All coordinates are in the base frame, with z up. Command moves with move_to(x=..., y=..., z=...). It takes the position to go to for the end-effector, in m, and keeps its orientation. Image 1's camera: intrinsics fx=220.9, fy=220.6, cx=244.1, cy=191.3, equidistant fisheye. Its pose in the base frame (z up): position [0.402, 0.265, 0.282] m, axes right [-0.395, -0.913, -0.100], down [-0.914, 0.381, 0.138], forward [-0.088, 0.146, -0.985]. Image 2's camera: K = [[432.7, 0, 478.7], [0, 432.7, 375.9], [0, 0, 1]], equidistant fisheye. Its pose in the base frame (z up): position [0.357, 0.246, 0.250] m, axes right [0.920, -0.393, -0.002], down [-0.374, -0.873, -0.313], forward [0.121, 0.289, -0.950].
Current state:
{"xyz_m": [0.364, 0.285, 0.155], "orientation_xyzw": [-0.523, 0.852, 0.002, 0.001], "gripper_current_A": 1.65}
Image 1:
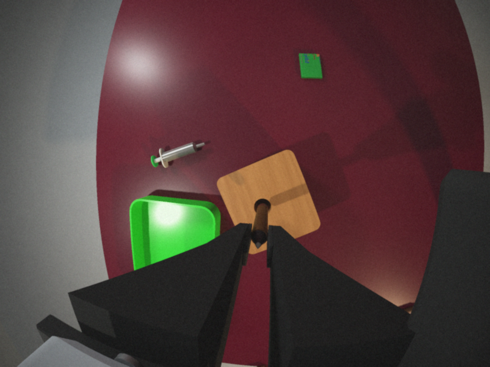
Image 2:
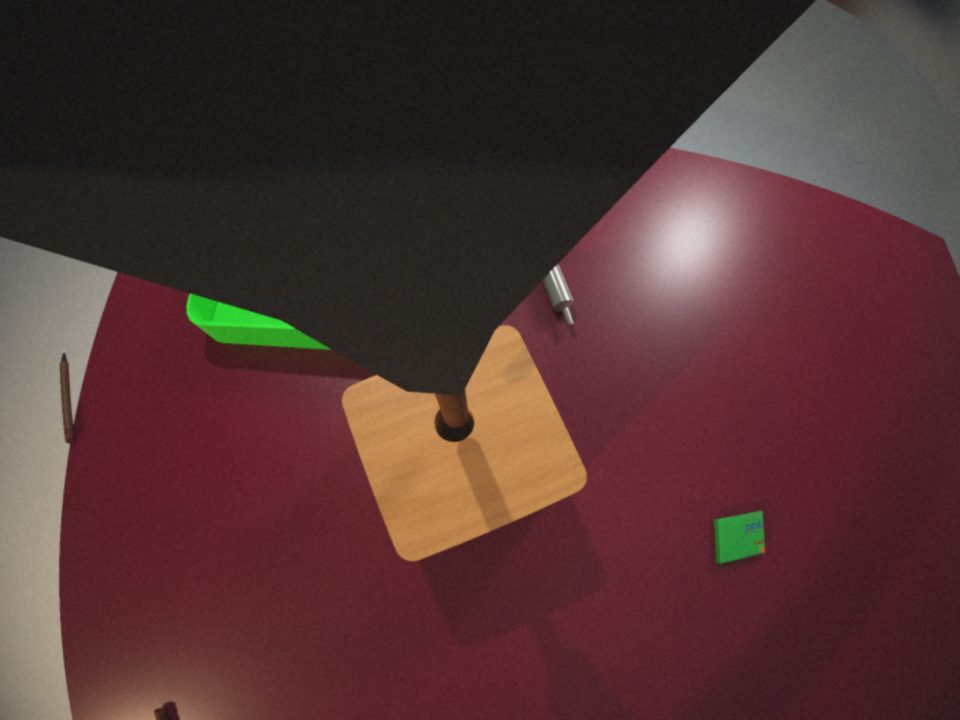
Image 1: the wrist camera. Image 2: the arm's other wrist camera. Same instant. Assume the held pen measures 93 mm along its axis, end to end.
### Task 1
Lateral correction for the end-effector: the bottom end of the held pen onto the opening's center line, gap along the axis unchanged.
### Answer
move_to(x=0.363, y=0.286, z=0.155)

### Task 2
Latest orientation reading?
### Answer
[-0.523, 0.852, 0.002, 0.001]

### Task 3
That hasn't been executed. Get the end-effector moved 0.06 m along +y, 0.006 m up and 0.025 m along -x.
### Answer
move_to(x=0.339, y=0.345, z=0.161)
